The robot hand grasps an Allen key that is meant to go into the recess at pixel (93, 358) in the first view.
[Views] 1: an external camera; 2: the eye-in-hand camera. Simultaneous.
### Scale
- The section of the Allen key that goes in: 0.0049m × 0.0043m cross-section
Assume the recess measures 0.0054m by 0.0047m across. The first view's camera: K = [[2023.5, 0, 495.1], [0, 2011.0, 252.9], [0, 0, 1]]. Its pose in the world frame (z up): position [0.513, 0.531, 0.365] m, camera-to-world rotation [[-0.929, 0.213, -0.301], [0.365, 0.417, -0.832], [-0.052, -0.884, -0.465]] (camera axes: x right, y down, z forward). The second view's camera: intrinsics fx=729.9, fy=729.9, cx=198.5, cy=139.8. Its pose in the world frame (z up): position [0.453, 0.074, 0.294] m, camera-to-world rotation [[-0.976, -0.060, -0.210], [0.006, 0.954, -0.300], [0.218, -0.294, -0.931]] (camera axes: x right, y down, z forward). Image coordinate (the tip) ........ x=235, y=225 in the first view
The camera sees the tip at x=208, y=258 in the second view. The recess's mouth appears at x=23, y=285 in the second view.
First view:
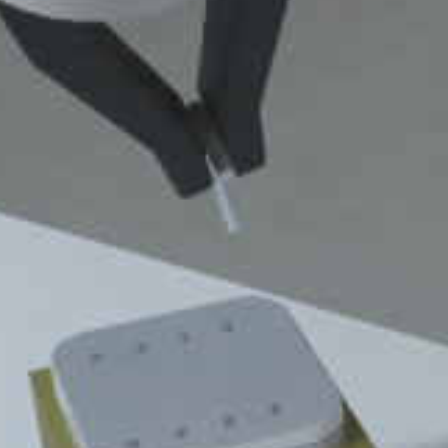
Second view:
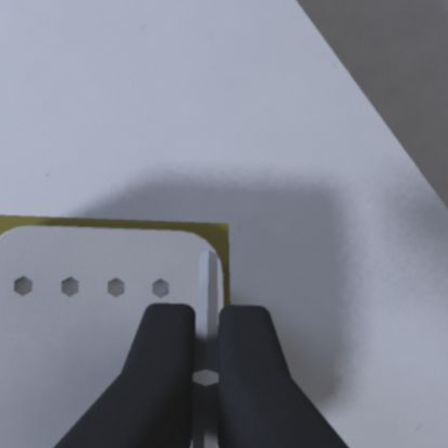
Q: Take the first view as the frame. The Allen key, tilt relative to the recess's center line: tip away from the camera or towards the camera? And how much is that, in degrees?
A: 33 degrees away
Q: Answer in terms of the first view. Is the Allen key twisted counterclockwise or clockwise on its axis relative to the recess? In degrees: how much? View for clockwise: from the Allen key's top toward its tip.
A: 2 degrees counterclockwise
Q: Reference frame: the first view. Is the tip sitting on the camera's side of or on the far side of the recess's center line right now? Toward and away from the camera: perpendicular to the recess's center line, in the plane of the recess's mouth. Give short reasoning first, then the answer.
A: Tip at x=235, y=225, recess at x=93, y=358
Gap along the axis ≈ 28.2 mm
Pushed straight in, it lands at x=246, y=315
Its miss has a component of 20.0 px away from the camera
Scale that way ≈ 1.78 px/mm
Offset = 20.0 / 1.78 = 11.2 mm
Answer: Far side
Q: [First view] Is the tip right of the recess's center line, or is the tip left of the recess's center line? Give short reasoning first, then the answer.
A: Tip at x=235, y=225, recess at x=93, y=358
Gap along the axis ≈ 28.2 mm
Pushed straight in, it lands at x=246, y=315
Its miss has a component of 157.5 px right
Scale that way ≈ 3.73 px/mm
Offset = 157.5 / 3.73 = 42.2 mm
Answer: Right
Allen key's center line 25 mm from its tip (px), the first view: x=219, y=178
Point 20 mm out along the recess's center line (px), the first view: x=82, y=293
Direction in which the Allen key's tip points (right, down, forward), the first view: [0.05, 0.47, 0.88]
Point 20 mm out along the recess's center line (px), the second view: x=22, y=276
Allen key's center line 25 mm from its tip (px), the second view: x=207, y=305
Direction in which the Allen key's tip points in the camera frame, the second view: [0.02, -0.23, 0.97]
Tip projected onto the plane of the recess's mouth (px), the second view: x=185, y=273
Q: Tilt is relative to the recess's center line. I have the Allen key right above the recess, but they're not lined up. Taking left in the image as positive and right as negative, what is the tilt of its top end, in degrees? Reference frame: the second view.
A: 12°
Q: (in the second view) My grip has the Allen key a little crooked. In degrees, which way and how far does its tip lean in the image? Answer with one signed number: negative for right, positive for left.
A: -12°
